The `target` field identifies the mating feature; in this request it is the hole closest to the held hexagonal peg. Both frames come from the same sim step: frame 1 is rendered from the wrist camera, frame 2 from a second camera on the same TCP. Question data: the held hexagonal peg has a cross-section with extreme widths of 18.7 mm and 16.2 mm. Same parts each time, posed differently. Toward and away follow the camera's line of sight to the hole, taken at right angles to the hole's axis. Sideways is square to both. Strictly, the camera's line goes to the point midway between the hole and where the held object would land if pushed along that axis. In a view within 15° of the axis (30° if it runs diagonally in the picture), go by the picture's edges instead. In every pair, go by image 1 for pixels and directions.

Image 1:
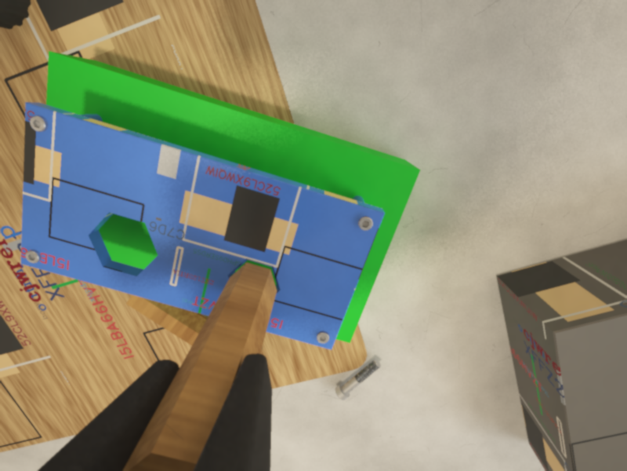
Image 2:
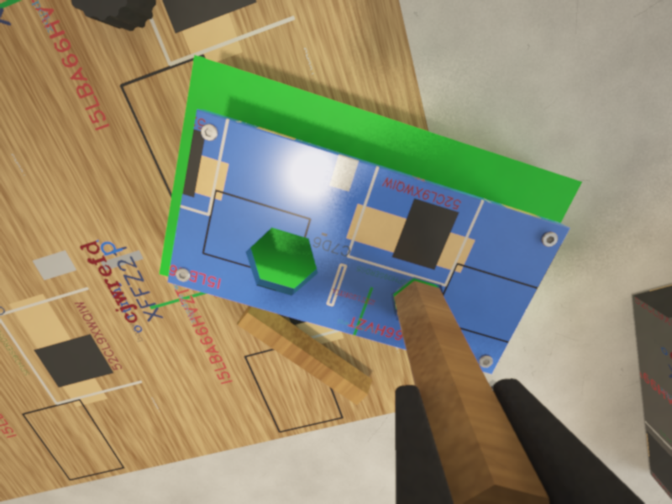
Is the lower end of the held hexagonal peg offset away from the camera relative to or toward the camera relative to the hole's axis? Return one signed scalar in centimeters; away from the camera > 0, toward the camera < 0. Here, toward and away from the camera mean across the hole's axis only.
0.01
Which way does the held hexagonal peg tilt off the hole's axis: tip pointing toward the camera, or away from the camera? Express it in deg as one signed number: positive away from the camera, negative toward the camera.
0
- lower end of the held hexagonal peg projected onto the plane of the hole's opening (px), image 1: (253,282)
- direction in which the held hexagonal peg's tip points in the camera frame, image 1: [0.03, -0.34, 0.94]
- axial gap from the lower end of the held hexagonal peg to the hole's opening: 0.11 cm

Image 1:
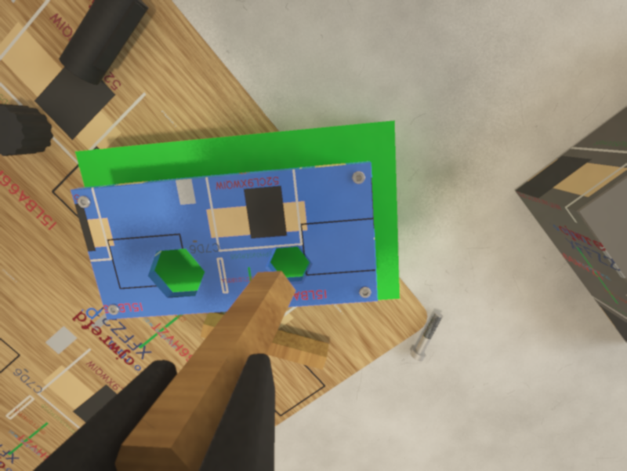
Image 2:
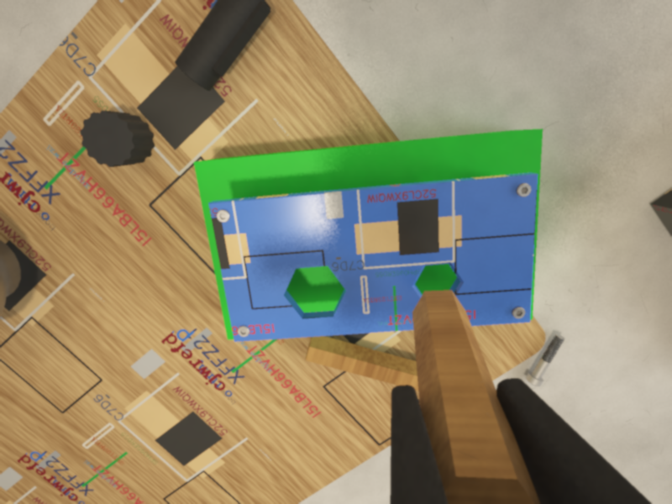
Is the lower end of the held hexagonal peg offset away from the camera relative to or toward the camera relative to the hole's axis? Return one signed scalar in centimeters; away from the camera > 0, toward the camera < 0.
0.34
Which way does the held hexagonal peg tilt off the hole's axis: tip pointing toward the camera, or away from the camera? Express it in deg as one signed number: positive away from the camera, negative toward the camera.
-2
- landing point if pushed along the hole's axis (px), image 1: (279,270)
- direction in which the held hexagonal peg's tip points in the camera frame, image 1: [0.15, -0.28, 0.95]
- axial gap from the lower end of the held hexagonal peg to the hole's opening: 2.18 cm

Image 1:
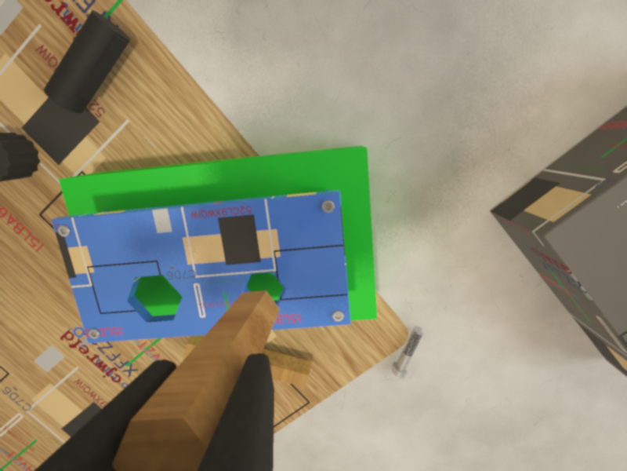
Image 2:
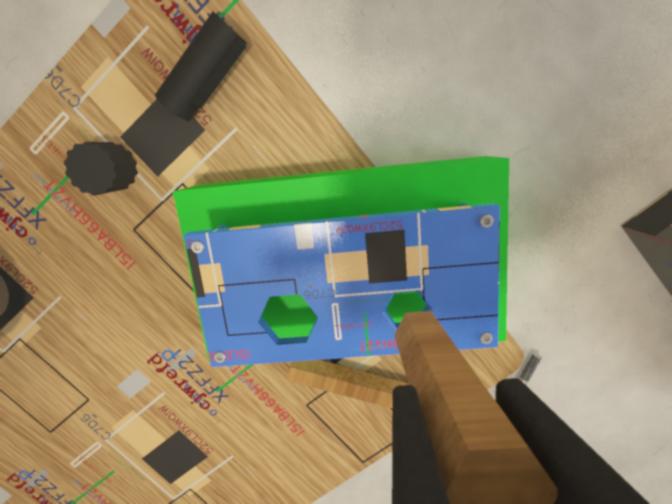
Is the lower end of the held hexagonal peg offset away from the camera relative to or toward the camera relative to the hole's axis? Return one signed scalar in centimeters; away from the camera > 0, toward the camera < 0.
-0.18
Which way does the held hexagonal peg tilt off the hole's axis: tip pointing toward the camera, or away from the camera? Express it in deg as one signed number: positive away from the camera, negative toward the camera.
8
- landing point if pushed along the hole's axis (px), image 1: (266,287)
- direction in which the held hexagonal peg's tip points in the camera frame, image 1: [0.05, -0.12, 0.99]
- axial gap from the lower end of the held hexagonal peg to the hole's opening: 2.30 cm

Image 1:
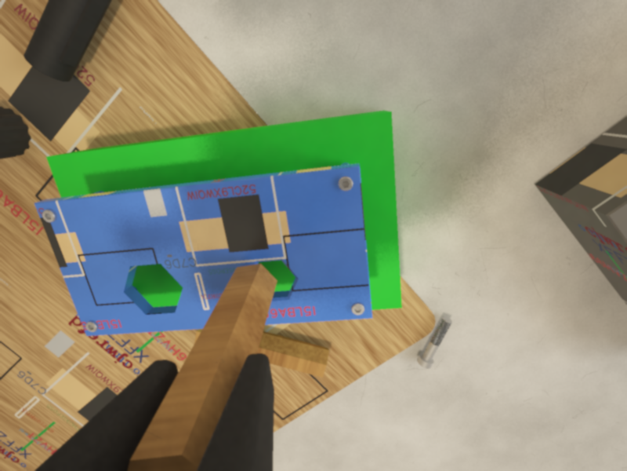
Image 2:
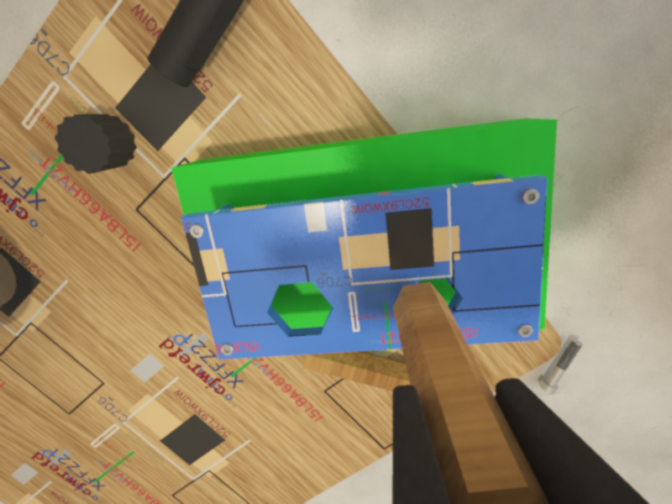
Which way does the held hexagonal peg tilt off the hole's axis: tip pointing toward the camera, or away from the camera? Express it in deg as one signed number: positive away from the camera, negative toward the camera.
2
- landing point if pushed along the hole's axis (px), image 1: (256,277)
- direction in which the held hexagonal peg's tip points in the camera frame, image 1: [0.03, -0.34, 0.94]
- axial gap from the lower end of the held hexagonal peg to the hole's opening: 0.56 cm
